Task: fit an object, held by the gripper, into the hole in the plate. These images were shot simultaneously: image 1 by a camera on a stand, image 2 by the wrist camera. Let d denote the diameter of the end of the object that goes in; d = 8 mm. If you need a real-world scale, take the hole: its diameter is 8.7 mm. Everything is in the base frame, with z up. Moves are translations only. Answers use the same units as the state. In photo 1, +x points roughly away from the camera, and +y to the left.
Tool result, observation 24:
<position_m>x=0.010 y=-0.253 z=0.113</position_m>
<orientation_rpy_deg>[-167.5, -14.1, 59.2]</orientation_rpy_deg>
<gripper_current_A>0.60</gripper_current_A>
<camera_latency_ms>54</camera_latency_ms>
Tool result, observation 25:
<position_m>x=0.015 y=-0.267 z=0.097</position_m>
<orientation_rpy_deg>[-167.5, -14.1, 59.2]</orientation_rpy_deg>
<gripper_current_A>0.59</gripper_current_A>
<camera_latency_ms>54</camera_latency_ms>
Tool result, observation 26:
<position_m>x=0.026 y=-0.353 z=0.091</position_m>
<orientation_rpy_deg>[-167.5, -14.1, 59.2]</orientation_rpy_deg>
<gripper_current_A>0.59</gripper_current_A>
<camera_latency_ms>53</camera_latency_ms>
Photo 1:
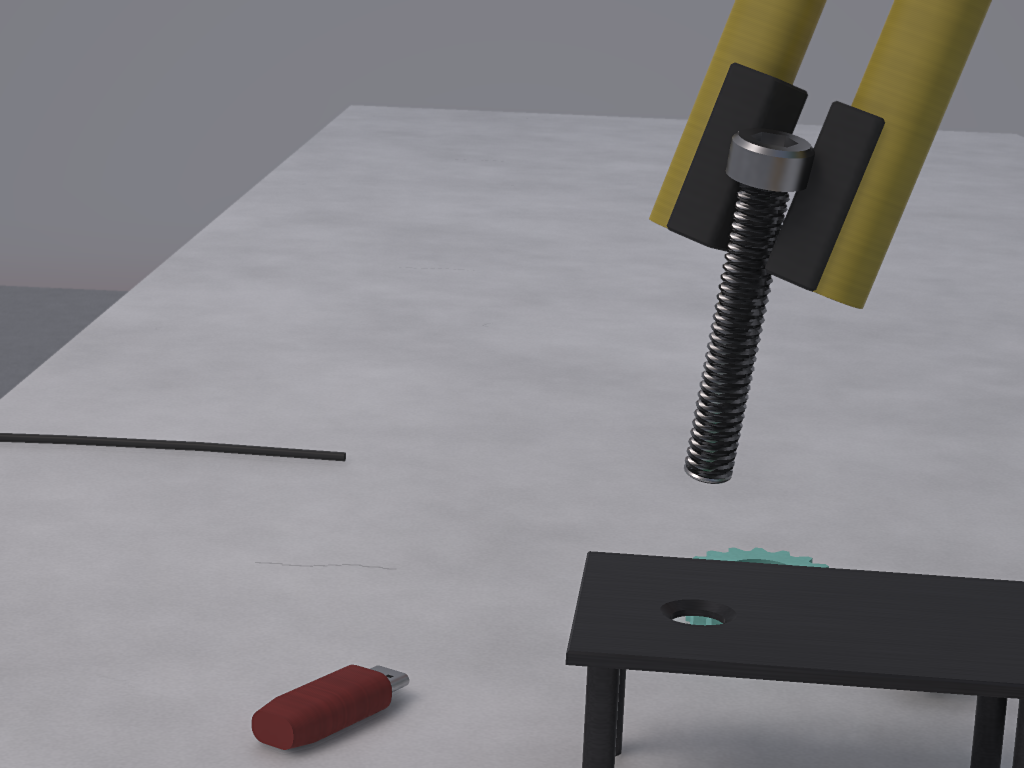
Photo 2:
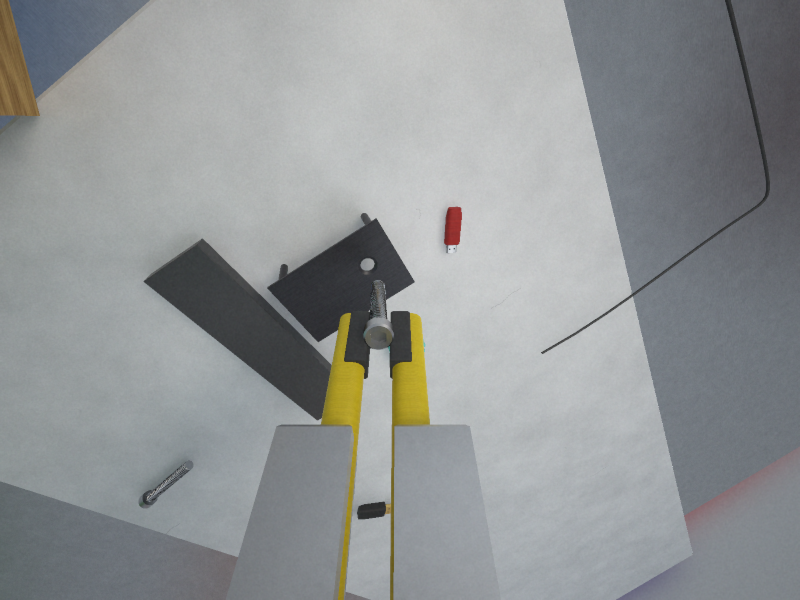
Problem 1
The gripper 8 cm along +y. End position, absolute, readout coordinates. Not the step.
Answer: x=0.026 y=-0.273 z=0.091

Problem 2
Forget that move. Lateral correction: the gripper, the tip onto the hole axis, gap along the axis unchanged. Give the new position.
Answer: x=0.022 y=-0.353 z=0.091

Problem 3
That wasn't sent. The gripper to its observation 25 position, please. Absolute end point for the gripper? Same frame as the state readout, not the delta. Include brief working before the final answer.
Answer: Now at x=0.026 y=-0.353 z=0.091
Move by x=-0.011 y=0.086 z=0.006
x: 0.026 - 0.011 = 0.015
y: -0.353 + 0.086 = -0.267
z: 0.091 + 0.006 = 0.097
Final answer: x=0.015 y=-0.267 z=0.097
